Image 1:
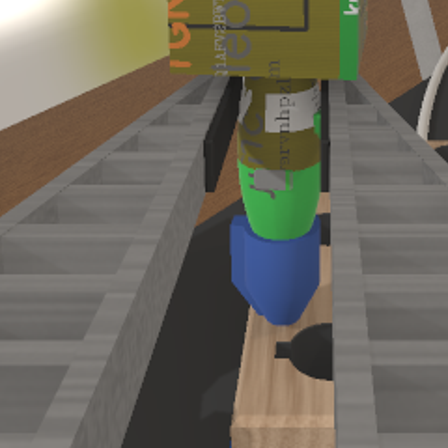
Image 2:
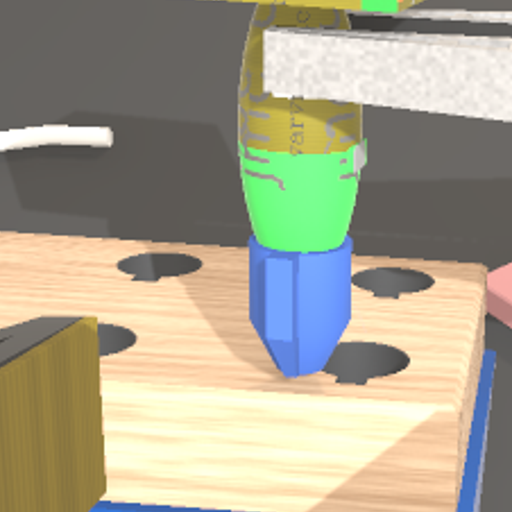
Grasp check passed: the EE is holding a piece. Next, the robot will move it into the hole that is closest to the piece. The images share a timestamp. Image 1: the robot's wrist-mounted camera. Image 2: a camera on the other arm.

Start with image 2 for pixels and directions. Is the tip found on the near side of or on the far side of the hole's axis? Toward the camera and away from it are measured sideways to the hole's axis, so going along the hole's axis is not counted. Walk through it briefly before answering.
Image 2: tip at (300, 365), hole at (360, 359)
Image 1: tip at (283, 314), hole at (329, 350)
Let g be the gap along the axis, d the offset away from image 2's camera, and s the offset to the right in image 2
s ≈ -10.5 mm
In image 2 it looks -1.3 mm out along the axis: 0.93 g + 0.37 d + 0.01 s = -1.3
In image 1 it looks -10.6 mm across the axis (right is positive): 0.98 d + 0.17 s = -10.6
Solving: g = 2.3 mm, d = -9.0 mm
=> Near side
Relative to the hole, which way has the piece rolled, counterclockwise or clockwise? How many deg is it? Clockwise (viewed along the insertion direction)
Clockwise, 6°
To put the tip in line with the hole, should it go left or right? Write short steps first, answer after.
Tip at (300, 365), hole at (360, 359)
Gap along the axis ≈ 2.3 mm
Pushed straight in, it lands at (300, 377)
Its miss has a component of 59.7 px left
Scale that way ≈ 5.69 px/mm
Offset = 59.7 / 5.69 = 10.5 mm
=> Right
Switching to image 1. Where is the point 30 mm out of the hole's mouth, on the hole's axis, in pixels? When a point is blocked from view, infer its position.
(329, 222)
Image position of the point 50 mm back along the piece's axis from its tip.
(280, 106)
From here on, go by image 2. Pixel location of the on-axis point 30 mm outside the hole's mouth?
(363, 197)
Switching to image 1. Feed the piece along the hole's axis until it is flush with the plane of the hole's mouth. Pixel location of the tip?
(283, 323)
